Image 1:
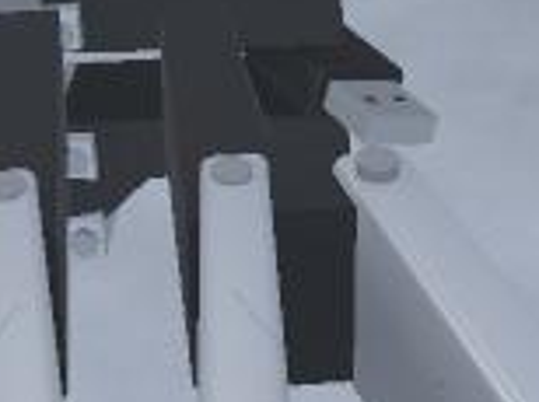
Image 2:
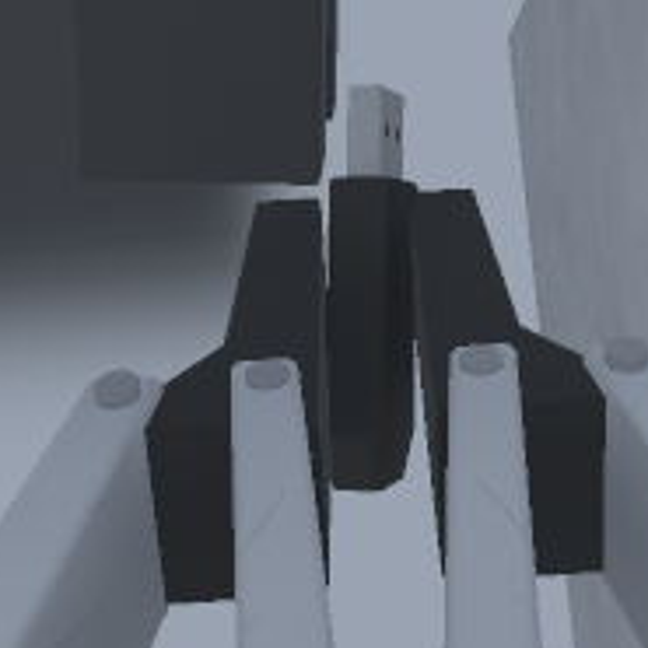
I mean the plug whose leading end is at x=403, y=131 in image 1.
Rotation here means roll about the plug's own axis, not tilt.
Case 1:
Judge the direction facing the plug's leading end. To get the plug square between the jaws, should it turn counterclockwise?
Yes
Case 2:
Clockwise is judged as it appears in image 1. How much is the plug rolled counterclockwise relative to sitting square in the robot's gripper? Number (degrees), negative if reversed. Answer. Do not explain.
-17
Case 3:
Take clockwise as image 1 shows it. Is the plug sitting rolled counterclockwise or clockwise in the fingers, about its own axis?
Clockwise
